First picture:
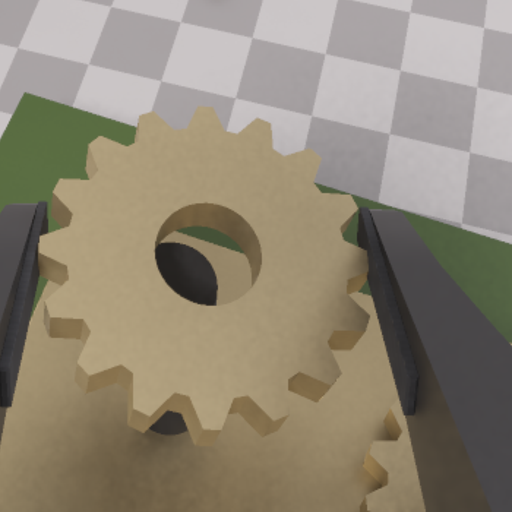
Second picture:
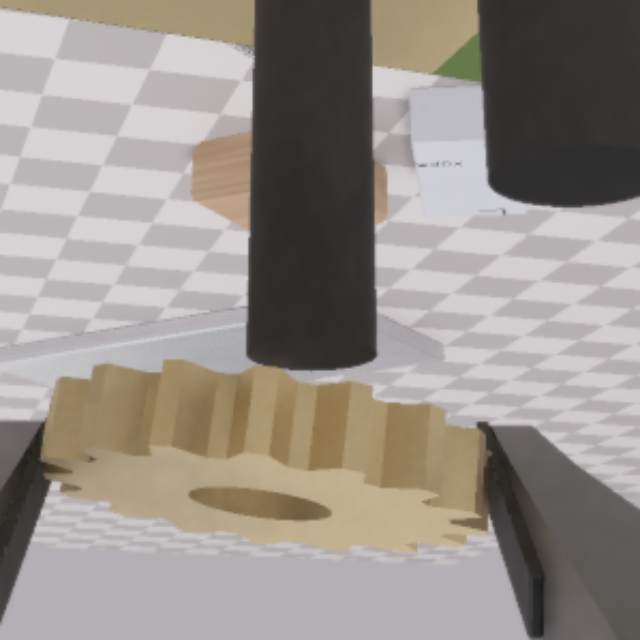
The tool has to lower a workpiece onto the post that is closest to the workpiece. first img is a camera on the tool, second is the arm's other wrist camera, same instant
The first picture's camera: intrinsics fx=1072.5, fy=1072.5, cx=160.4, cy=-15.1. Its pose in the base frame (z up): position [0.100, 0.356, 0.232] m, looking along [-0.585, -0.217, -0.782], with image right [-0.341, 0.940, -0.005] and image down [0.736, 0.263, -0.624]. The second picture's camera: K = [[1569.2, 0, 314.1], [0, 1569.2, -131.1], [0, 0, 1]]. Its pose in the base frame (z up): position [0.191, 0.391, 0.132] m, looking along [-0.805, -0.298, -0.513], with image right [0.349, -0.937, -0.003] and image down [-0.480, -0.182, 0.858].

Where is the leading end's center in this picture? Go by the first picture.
(200, 274)
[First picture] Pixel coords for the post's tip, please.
(170, 286)
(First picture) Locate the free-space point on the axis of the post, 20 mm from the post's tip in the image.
(170, 218)
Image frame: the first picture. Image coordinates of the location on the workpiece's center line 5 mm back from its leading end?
(206, 259)
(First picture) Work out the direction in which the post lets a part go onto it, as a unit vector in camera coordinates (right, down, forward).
[0.01, 0.62, 0.78]
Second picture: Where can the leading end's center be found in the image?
(270, 425)
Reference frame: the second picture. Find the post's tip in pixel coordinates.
(311, 355)
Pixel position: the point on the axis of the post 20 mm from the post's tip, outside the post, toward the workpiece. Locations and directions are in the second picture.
(310, 578)
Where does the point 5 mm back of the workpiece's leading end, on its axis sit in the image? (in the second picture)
(263, 481)
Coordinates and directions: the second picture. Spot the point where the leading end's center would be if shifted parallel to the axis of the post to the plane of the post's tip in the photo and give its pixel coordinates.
(271, 351)
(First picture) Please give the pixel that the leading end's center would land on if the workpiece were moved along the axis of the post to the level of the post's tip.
(199, 296)
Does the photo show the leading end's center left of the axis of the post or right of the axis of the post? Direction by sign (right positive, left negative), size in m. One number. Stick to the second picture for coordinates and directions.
-0.0039
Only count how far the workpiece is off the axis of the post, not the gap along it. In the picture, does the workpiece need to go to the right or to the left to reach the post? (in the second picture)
It needs to go to the right.
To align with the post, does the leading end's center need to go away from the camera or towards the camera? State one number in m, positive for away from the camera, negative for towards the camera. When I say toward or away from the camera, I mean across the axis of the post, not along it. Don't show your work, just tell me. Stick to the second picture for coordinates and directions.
0.0013
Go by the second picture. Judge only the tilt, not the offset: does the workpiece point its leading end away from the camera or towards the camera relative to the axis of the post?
Away
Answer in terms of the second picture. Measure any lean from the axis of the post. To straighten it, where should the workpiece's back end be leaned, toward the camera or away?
It should be leaned away from the camera.
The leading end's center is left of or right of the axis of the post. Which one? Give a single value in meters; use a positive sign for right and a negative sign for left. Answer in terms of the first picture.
0.0039
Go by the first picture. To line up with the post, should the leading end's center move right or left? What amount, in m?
Left, 0.0039 m
